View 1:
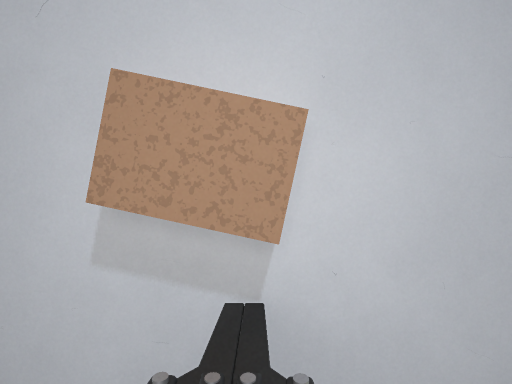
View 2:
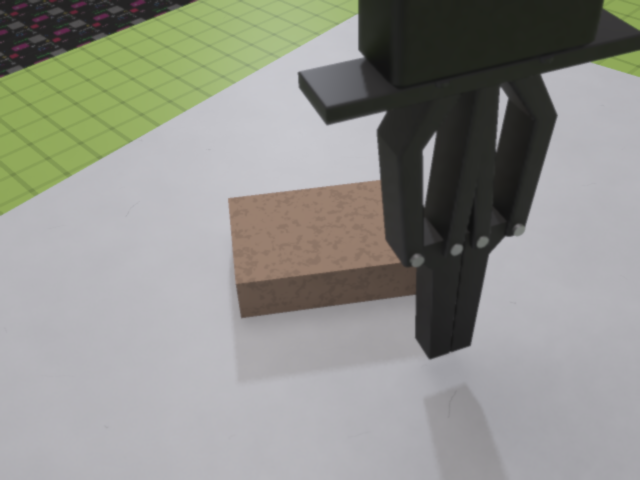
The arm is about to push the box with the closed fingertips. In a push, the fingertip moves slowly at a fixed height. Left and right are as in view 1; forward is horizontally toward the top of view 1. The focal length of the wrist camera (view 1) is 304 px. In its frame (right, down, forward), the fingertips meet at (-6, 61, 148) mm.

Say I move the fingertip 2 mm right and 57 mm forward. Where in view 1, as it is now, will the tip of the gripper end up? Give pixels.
(248, 199)

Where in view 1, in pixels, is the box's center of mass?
(200, 158)

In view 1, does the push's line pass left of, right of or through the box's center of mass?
Right of it

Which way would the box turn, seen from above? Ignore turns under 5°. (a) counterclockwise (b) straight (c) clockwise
a

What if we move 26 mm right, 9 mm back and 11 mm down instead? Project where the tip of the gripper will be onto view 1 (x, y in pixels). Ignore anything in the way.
(295, 324)

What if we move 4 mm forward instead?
(244, 308)

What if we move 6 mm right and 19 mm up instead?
(255, 336)
